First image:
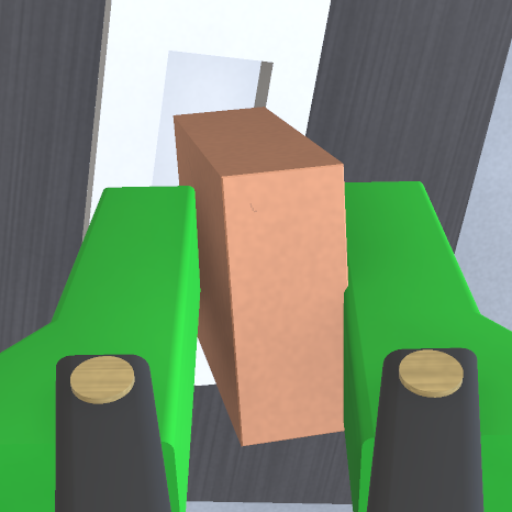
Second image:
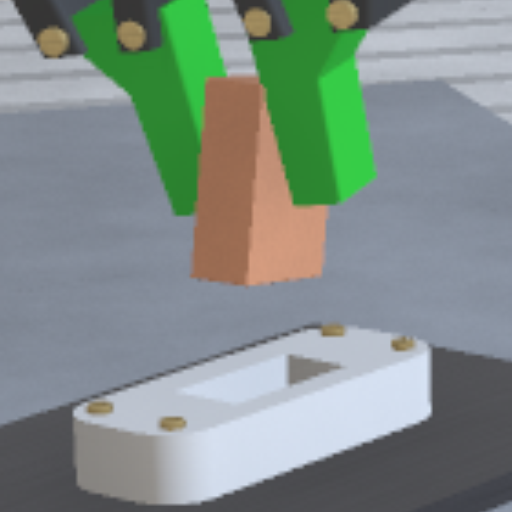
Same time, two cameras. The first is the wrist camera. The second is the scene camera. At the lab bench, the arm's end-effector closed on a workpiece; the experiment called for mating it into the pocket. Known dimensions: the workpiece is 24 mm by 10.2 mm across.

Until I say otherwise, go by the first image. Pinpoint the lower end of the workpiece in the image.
[226, 216]

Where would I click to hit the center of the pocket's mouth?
[206, 159]

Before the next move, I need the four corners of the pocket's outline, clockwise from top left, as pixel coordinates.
[168, 50], [273, 62], [240, 257], [143, 250]

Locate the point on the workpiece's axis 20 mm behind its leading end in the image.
[262, 267]

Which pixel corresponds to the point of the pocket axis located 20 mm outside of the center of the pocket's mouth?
[229, 223]

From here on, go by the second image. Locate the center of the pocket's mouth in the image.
[261, 378]

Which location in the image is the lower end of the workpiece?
[257, 277]

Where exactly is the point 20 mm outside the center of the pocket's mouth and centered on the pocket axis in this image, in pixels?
[256, 259]

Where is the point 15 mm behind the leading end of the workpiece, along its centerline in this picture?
[264, 185]

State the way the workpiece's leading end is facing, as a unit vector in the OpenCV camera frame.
[-0.11, 0.98, 0.14]

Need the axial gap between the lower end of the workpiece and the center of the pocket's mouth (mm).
17

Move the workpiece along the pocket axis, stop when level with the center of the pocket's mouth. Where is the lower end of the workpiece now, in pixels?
[261, 379]

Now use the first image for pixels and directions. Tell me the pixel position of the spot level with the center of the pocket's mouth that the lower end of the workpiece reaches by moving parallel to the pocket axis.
[207, 161]

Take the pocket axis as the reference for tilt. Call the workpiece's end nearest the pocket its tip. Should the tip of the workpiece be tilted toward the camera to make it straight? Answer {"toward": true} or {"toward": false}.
{"toward": true}

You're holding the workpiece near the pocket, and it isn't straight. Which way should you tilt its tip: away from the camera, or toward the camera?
toward

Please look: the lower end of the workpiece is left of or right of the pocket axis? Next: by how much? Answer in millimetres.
0 mm

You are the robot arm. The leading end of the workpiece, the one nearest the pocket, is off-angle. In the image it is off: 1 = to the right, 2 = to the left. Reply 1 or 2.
2

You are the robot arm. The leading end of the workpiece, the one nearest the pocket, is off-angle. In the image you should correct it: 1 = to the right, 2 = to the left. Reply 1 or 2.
1

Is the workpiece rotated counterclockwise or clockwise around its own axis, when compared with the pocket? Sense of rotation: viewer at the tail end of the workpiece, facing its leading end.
counterclockwise

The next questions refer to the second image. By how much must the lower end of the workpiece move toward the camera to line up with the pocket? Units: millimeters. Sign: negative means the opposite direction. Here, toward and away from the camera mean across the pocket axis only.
0
